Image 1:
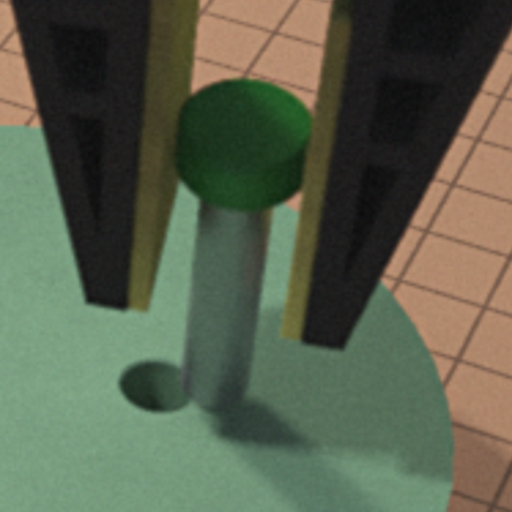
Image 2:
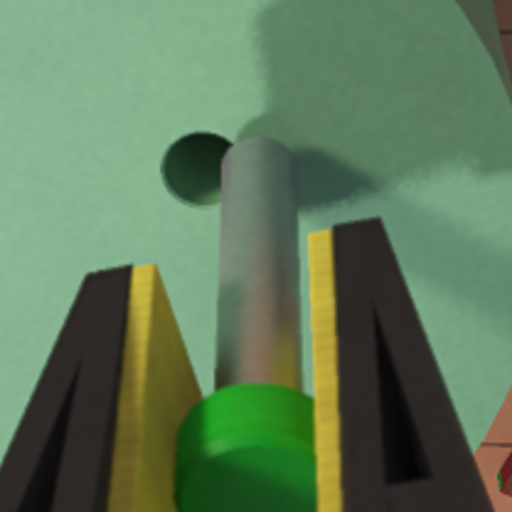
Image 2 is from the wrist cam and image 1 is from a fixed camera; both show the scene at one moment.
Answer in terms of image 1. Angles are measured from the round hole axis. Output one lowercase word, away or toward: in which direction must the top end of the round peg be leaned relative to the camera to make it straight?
away
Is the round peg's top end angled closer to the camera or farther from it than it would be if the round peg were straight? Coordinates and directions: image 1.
It's angled closer to the camera.
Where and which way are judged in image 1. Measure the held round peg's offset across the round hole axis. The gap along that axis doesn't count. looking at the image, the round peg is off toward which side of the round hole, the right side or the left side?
the right side
